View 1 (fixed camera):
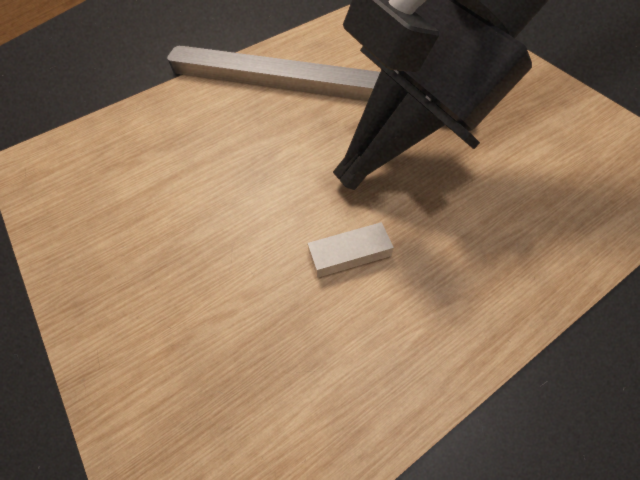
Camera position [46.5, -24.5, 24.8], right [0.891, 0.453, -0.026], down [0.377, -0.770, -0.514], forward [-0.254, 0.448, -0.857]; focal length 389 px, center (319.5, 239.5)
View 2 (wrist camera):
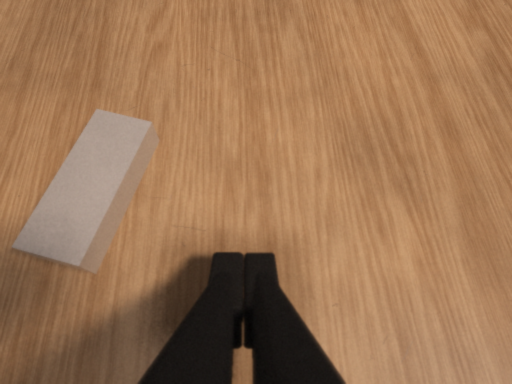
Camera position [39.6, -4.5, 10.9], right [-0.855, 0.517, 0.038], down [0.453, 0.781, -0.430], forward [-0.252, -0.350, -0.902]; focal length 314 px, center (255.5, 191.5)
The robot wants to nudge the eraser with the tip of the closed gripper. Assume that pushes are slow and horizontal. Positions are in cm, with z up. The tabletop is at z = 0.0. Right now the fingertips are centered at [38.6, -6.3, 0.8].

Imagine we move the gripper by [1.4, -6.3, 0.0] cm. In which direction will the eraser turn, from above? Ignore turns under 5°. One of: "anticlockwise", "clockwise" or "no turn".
anticlockwise
